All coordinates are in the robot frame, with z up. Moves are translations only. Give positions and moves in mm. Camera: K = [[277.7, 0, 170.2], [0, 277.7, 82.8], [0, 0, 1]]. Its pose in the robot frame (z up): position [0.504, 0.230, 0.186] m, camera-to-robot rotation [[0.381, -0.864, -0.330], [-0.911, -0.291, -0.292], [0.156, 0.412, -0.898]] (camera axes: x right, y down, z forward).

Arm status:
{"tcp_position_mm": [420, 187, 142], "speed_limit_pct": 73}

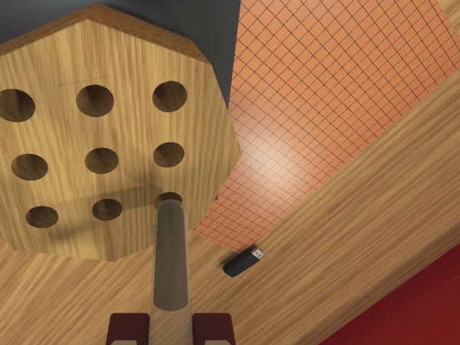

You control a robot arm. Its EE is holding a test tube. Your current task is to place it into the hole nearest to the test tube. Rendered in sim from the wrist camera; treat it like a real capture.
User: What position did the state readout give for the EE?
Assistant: [420, 187, 142]
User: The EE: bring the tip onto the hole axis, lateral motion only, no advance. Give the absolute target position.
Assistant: [414, 184, 142]
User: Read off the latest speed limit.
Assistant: 73%
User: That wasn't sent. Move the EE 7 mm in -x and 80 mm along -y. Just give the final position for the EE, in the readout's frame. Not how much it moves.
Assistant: [413, 107, 142]
